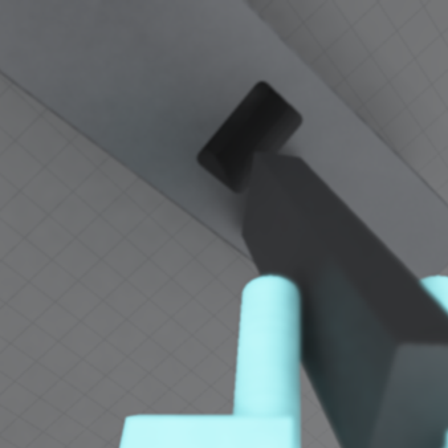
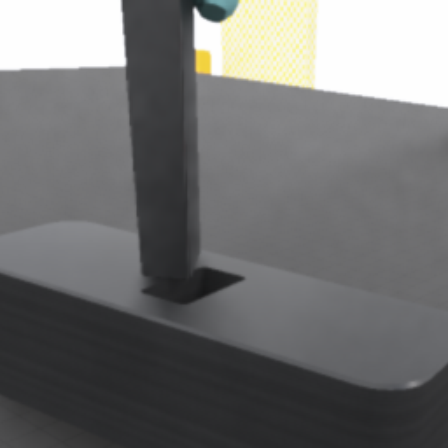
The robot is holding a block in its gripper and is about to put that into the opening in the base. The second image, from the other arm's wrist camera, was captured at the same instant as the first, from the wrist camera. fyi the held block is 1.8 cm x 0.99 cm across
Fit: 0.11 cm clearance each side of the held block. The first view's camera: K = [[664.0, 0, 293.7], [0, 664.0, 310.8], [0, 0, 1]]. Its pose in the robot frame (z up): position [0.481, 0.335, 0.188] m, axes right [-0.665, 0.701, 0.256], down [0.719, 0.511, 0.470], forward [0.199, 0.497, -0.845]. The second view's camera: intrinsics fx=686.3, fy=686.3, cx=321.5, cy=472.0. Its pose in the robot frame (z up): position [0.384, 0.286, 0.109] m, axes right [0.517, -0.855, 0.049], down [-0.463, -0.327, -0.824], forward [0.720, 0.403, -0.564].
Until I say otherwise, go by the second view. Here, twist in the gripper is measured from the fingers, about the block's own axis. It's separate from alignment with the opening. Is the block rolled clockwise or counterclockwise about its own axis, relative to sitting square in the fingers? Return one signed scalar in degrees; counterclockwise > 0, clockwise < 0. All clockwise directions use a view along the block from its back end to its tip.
-11

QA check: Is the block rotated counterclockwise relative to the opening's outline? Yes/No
Yes

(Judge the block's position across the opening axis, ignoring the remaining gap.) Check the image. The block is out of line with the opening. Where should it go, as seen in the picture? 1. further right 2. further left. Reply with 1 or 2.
1

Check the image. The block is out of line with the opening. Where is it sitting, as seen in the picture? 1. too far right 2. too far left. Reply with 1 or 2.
2

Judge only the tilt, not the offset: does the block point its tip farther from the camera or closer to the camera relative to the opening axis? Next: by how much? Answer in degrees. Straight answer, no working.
farther, 1°

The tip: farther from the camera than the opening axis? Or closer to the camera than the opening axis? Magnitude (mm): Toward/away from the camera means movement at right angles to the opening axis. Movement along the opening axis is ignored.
farther, 12 mm

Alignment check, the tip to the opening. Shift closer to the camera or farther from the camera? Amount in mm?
closer, 12 mm

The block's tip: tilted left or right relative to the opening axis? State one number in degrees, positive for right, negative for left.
-1
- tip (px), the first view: (271, 198)
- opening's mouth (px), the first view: (249, 139)
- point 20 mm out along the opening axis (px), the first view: (273, 169)
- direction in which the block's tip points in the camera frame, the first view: [-0.23, -0.45, 0.86]
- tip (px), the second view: (172, 262)
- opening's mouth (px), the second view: (194, 284)
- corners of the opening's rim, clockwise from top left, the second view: (136, 291), (203, 265), (248, 277), (184, 305)
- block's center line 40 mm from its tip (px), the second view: (161, 42)
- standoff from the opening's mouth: 1 mm
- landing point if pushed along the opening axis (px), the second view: (172, 265)
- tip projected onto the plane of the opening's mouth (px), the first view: (270, 196)

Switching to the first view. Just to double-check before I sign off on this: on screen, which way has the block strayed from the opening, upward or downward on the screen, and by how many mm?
Downward, 12 mm

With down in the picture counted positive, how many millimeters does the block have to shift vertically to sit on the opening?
-12 mm

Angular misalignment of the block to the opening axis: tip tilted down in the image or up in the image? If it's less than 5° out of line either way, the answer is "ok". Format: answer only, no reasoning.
ok

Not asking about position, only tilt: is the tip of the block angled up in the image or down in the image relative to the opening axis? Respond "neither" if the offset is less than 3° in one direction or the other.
neither

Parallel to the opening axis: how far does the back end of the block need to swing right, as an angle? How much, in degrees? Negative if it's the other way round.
1
